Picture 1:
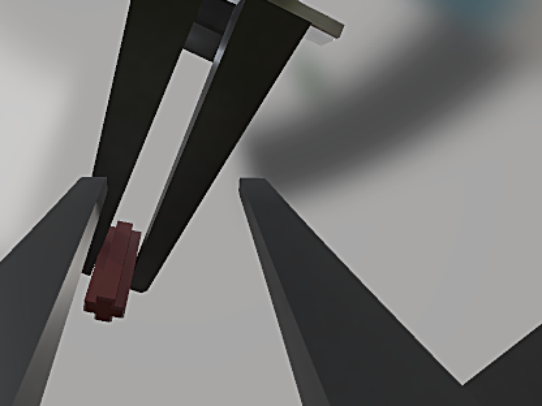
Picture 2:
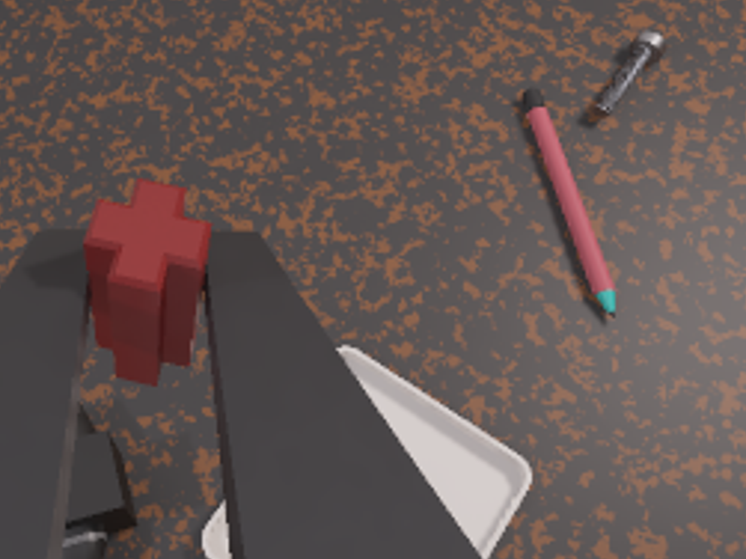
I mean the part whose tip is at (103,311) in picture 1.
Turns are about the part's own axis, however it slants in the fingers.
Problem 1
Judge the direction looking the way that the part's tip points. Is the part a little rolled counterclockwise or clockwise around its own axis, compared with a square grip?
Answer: clockwise

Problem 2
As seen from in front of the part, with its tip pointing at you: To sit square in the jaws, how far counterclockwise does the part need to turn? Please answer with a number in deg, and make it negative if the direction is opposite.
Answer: -13

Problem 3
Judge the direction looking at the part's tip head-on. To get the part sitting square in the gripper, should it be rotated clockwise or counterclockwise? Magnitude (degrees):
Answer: clockwise, 13°
